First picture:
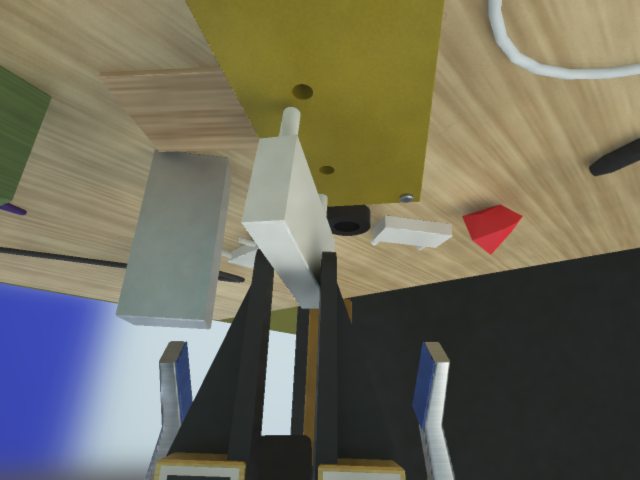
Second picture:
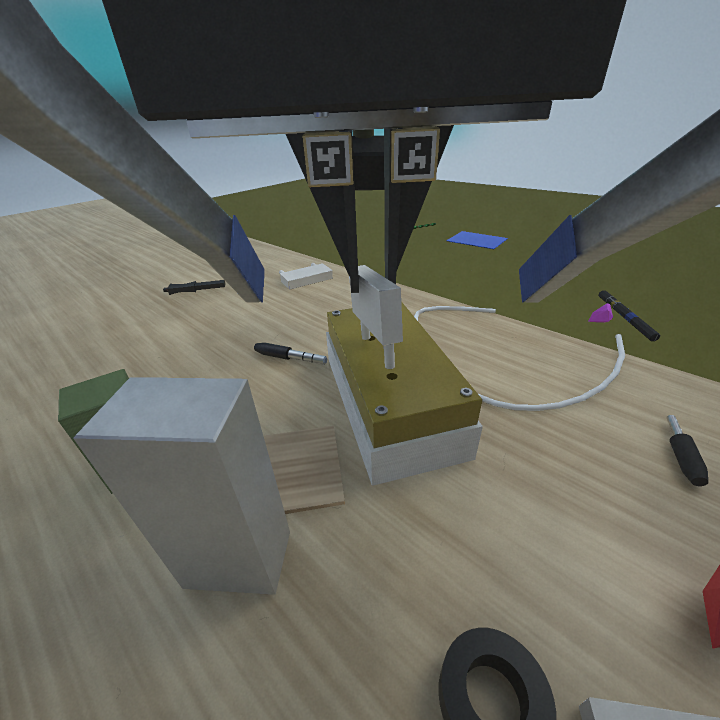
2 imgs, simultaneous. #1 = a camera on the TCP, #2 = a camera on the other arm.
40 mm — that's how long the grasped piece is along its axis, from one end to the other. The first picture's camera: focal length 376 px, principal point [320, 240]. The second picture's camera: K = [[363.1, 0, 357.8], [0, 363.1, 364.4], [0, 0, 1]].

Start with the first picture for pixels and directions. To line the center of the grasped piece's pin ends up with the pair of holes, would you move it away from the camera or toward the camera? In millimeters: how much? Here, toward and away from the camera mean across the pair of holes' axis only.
Toward, 4.6 mm
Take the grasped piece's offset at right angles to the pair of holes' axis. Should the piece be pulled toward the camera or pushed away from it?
pulled
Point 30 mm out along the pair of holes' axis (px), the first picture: [312, 225]
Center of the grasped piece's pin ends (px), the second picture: [377, 352]
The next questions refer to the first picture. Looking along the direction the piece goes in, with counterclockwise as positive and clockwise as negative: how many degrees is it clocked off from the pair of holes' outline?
2°
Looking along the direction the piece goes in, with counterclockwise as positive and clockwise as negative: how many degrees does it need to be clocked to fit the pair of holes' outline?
-2°
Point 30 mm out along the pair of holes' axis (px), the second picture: [380, 305]
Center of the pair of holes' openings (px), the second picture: [380, 355]
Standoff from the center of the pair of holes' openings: 5.6 mm
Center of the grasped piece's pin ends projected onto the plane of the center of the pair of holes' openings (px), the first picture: [309, 145]
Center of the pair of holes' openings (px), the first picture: [316, 136]
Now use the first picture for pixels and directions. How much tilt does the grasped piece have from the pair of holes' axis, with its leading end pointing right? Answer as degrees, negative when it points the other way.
+3
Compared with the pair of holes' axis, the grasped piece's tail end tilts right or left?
Left
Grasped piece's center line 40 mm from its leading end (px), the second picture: [371, 276]
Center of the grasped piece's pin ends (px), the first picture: [308, 160]
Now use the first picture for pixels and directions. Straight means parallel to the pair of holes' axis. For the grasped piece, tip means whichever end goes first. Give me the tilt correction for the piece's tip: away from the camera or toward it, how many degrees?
Toward the camera, 8°
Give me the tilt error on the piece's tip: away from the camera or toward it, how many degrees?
Away from the camera, 8°
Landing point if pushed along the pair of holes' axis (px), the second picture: [377, 360]
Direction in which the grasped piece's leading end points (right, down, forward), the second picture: [0.09, 0.88, 0.46]
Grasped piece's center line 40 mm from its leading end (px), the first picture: [294, 274]
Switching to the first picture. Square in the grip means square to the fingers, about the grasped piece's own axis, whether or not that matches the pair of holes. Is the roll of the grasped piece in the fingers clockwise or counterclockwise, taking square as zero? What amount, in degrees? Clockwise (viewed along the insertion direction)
Counterclockwise, 15°
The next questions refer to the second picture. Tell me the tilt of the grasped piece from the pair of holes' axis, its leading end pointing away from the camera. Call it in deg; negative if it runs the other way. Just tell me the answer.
-8
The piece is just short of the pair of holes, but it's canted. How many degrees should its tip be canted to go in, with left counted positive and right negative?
+3°
